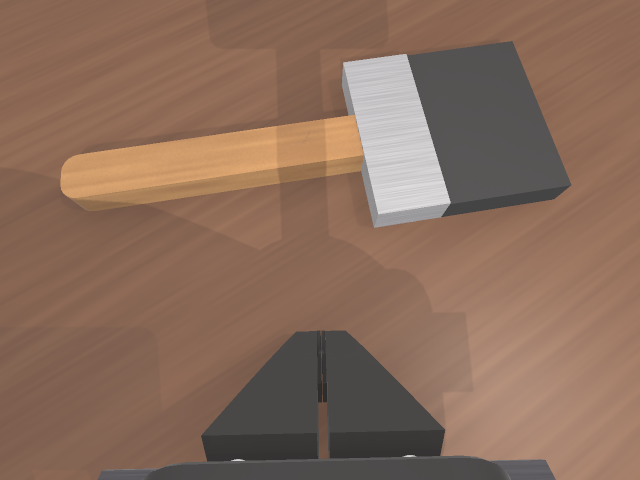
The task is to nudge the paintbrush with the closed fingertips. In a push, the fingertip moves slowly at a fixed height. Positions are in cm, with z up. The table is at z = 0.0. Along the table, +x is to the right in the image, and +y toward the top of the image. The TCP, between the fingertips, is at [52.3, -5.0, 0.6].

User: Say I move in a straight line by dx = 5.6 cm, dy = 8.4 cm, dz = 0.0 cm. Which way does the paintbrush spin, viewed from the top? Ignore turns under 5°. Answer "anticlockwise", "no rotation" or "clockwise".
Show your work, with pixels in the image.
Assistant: The push goes from [321, 339] to [462, 123].
In the image, it goes mostly up.
The center of mass is at [370, 141].
The push's line passes right of the center of mass.
Pushing up, right of the center of mass, turns it counterclockwise.
Answer: anticlockwise

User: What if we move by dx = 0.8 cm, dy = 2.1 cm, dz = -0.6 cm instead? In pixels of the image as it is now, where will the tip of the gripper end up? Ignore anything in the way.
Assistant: [342, 282]
